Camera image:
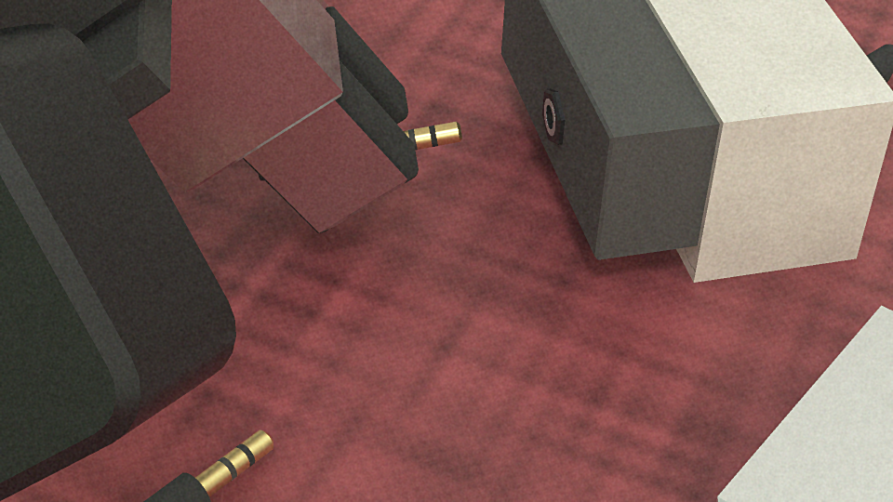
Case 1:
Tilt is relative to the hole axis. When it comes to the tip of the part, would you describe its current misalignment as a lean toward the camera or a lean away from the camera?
Toward
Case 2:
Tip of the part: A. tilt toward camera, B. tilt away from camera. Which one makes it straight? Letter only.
B
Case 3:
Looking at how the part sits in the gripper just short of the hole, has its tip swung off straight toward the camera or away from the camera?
Its tip has swung 11° toward the camera.
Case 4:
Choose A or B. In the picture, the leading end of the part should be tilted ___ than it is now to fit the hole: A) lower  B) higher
A
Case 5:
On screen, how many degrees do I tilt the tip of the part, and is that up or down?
3°, down
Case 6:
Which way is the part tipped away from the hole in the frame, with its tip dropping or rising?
rising
